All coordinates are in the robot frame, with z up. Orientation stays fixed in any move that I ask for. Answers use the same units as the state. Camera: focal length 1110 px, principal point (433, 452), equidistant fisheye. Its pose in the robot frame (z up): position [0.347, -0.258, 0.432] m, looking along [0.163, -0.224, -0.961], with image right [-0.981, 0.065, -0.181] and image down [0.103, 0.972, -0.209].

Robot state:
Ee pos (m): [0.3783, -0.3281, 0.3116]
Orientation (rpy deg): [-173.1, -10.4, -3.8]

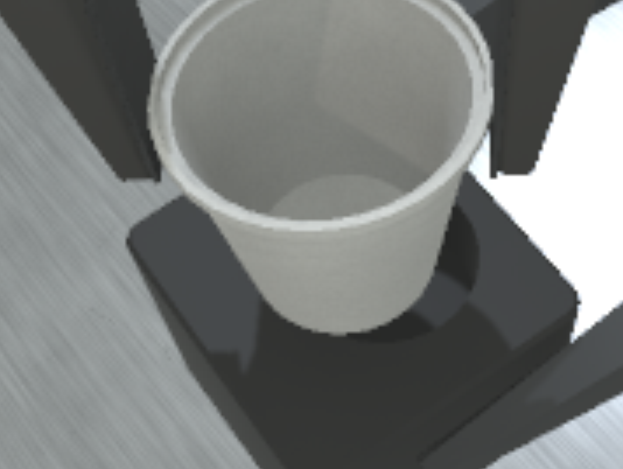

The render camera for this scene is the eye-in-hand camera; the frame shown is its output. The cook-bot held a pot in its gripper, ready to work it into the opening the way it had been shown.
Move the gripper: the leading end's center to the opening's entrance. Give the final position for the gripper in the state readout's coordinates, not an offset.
[0.3738, -0.3297, 0.3035]
